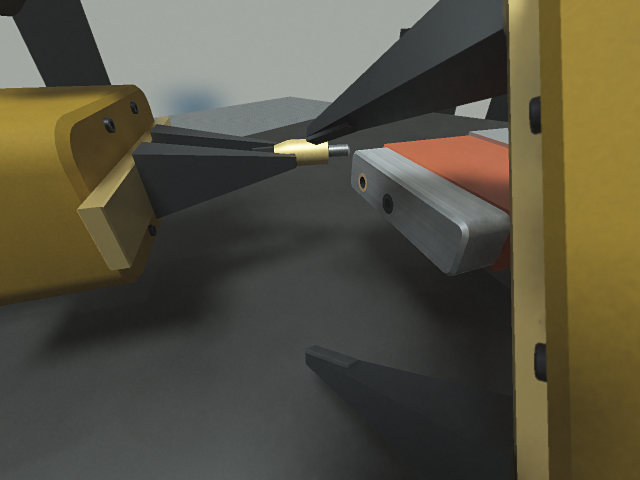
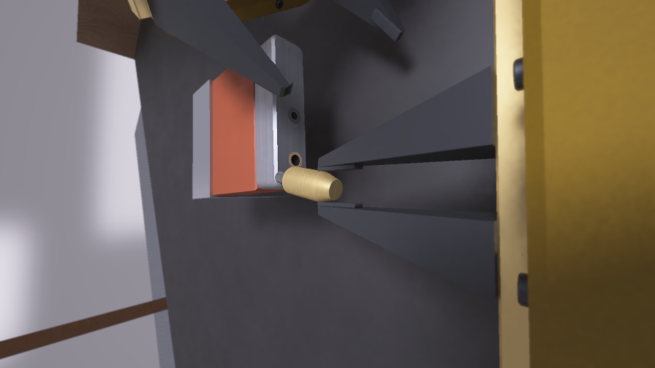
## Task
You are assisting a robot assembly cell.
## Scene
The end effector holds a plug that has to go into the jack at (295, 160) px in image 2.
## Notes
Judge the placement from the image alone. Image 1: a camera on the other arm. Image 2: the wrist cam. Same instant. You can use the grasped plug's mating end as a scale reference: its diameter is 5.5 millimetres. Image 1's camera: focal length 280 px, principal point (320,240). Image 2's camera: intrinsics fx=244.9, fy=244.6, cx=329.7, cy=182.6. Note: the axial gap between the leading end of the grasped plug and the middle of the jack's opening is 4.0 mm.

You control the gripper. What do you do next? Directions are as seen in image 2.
Tilt the plug's back end 13° toward the top of the picture, pivoting on its tip. Move the plug 6.6 mm toward the top of the picture and 15.6 mm further from the camera. Then push it straight in.
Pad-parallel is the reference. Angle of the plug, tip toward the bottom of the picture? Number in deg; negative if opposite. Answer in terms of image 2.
-10
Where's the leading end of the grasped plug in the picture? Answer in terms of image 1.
(348,149)
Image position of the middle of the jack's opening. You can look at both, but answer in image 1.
(362,182)
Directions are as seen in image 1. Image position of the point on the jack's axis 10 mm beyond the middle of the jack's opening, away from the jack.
(344,185)
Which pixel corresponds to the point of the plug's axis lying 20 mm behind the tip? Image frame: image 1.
(308,152)
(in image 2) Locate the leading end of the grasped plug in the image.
(278,176)
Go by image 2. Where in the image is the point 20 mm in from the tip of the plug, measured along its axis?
(306,183)
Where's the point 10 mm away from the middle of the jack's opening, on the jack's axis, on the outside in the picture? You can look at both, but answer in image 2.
(308,157)
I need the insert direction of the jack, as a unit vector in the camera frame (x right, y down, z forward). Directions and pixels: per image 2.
[-0.73, 0.08, 0.68]
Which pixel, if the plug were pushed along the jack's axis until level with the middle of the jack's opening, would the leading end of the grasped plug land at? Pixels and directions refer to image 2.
(273,177)
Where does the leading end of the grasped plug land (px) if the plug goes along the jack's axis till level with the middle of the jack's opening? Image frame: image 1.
(356,149)
